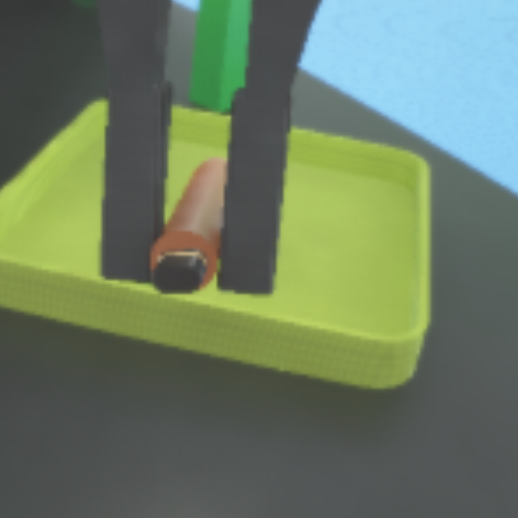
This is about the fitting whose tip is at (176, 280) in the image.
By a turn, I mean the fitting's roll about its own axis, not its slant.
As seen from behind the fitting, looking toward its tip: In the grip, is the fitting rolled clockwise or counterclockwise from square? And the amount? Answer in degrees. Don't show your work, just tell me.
Clockwise, 8.7°
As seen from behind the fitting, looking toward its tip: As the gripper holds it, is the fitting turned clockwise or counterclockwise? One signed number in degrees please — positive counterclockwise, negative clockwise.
-8.7
